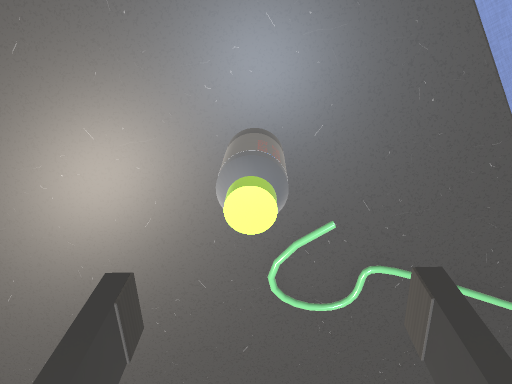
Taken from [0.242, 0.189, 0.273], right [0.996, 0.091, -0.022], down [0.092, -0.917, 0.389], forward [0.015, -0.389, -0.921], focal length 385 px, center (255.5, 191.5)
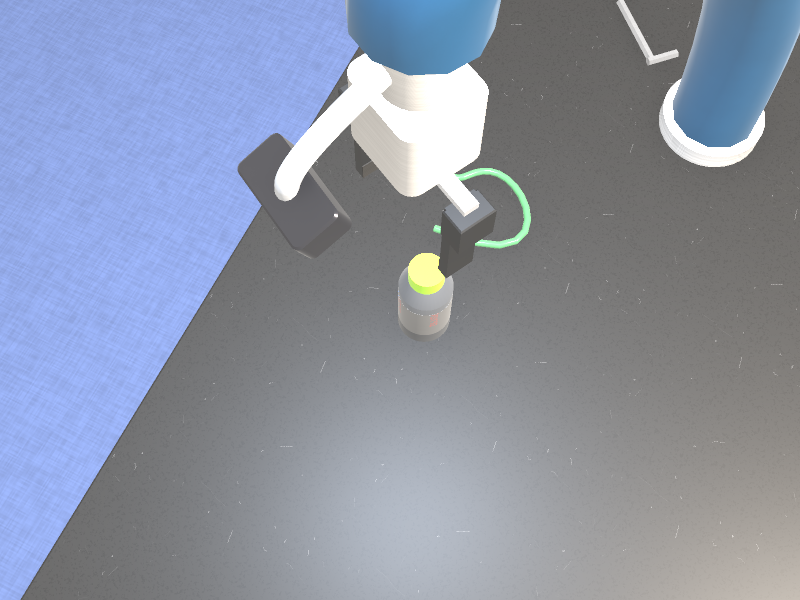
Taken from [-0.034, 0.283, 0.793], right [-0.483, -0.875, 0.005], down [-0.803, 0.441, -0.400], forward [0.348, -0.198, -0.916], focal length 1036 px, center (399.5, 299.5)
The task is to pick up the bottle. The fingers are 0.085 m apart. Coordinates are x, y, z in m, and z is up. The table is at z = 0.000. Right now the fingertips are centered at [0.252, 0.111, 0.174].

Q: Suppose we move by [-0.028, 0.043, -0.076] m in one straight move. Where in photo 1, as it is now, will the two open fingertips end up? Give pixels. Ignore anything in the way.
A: [126, 112] and [312, 105]

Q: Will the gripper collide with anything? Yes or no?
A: No
